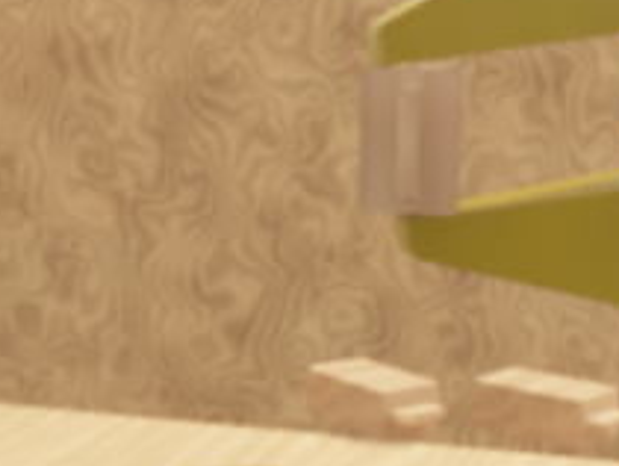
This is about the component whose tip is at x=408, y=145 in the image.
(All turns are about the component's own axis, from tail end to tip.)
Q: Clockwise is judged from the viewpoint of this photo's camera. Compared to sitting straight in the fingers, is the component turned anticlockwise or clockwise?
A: clockwise
